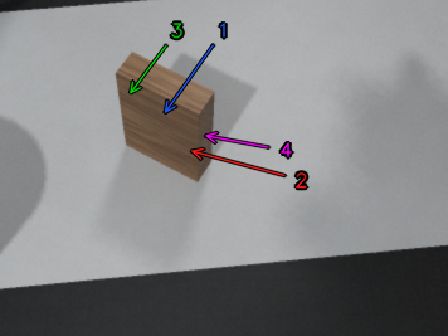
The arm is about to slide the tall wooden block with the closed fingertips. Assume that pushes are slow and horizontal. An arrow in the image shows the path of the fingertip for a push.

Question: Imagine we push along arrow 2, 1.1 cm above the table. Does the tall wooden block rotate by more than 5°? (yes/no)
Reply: no
